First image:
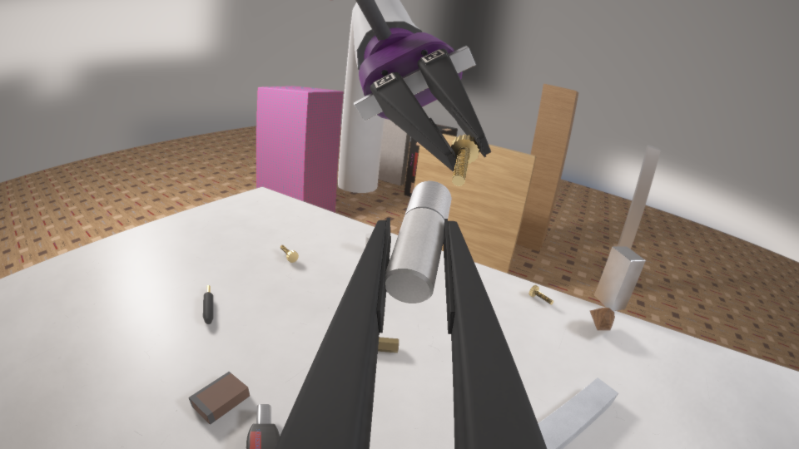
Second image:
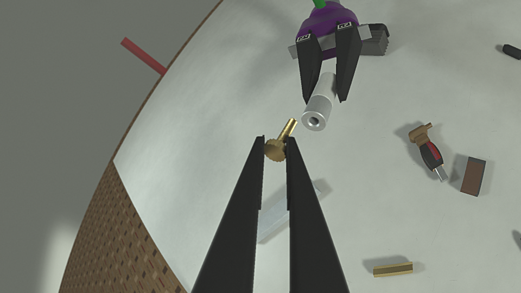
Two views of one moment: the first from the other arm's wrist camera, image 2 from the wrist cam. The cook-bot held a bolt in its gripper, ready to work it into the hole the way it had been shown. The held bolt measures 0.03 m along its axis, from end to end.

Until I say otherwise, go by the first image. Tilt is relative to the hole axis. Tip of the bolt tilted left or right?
Left
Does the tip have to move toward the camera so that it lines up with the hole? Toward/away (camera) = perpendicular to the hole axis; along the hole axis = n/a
No
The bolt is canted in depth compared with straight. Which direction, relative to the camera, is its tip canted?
Away from the camera
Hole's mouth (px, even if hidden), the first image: [431, 197]
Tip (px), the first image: [458, 180]
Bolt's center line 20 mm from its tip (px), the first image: [463, 157]
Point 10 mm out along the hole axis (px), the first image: [435, 184]
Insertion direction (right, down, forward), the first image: [-0.22, 0.62, -0.75]
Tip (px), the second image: [293, 121]
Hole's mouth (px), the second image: [313, 121]
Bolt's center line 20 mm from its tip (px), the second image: [280, 141]
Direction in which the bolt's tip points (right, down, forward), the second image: [0.45, -0.67, 0.59]
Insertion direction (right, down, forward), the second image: [0.40, -0.70, 0.59]
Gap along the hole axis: 6 mm
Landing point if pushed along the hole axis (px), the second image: [295, 116]
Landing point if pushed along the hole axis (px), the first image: [457, 187]
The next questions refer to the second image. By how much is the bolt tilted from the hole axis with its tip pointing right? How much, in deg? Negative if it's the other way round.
3
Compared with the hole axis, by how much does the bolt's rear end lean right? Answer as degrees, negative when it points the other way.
-3
